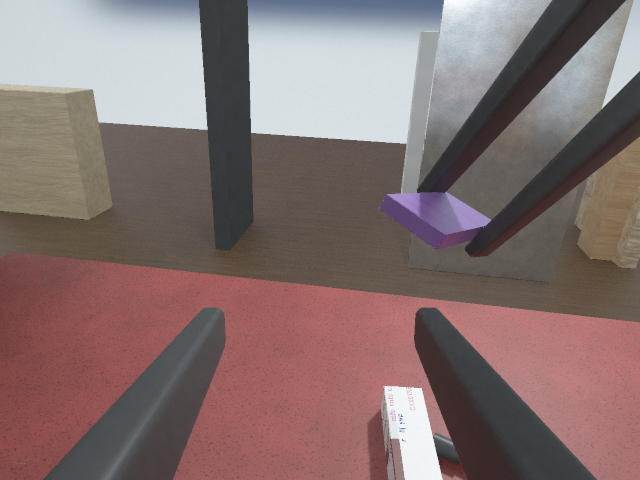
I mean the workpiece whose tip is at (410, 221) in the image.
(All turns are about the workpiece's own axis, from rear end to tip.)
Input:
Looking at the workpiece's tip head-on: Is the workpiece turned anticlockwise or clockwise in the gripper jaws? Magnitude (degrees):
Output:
13° anticlockwise

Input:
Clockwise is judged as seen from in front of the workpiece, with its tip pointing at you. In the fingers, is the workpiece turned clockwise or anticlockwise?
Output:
anticlockwise
